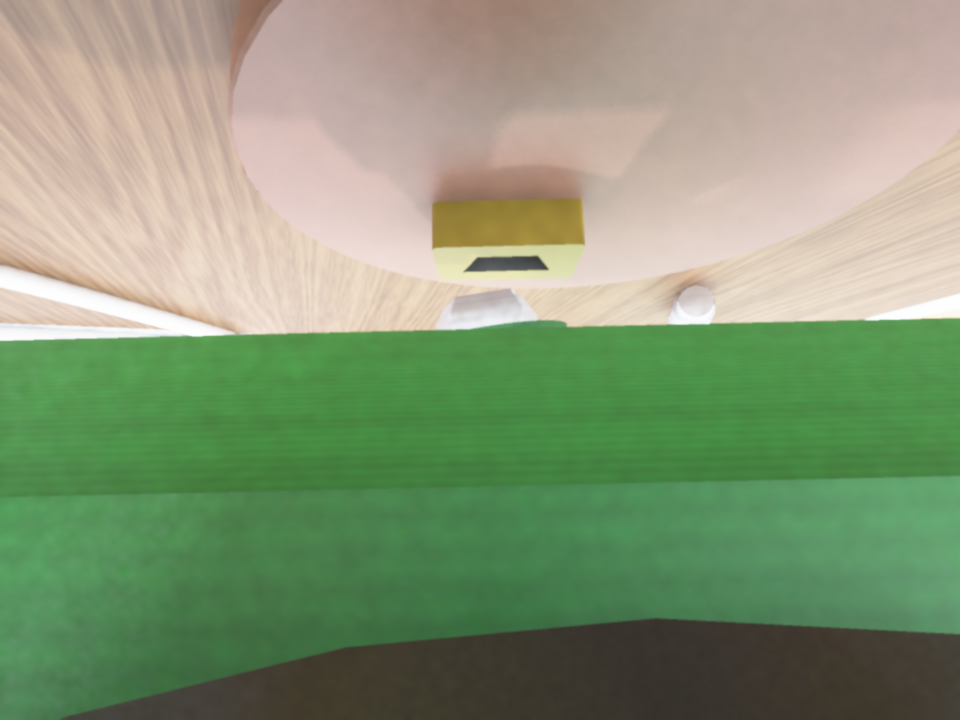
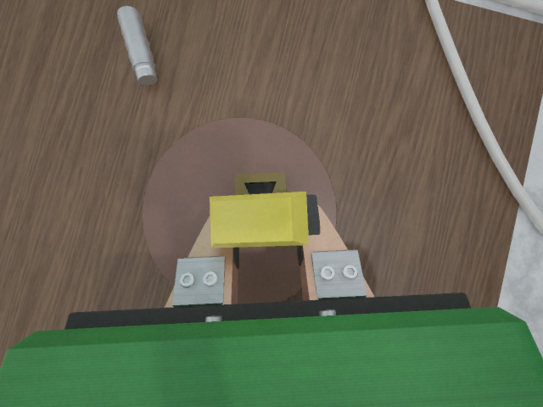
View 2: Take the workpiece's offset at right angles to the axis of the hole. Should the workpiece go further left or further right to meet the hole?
left
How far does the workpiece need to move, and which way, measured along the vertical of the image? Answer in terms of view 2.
16.2 mm toward the top
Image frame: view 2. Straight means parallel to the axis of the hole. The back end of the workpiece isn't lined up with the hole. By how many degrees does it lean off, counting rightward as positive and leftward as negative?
-8°
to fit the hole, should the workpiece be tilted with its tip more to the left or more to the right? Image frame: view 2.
left
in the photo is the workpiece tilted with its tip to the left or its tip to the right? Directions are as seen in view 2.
right
